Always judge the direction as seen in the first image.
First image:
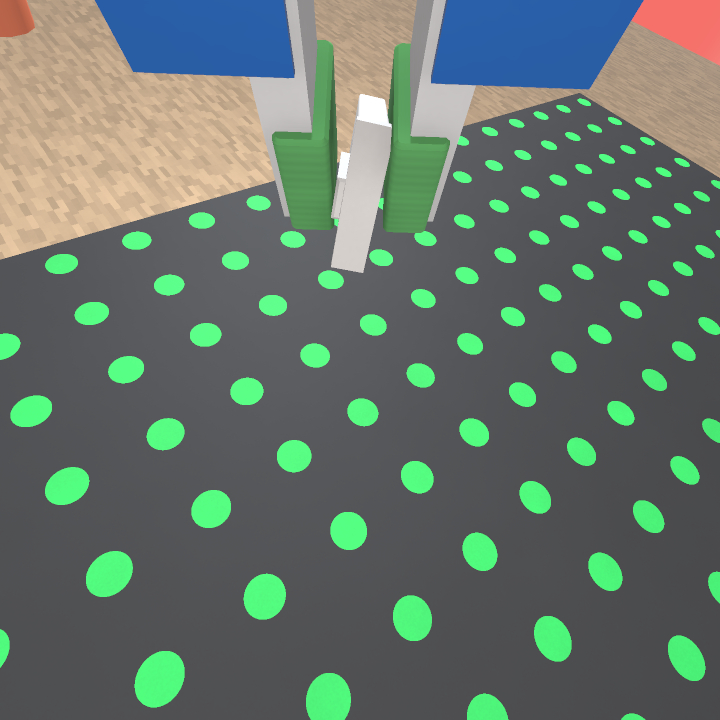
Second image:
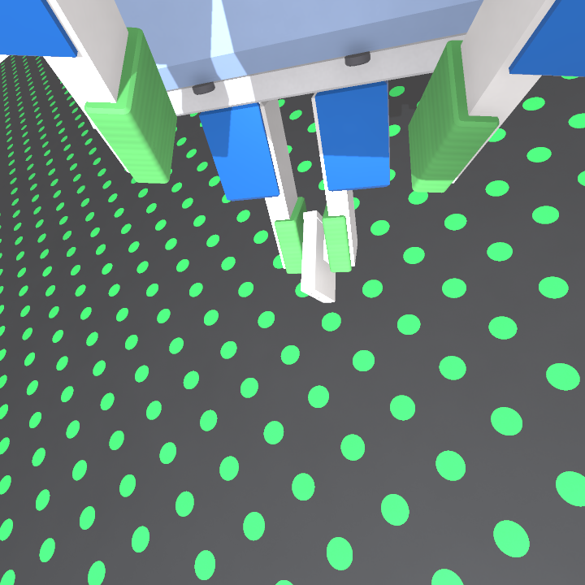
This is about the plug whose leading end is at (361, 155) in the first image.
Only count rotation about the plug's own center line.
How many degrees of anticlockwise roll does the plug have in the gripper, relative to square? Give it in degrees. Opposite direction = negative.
-10
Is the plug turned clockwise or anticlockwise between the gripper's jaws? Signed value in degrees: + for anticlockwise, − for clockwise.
-10
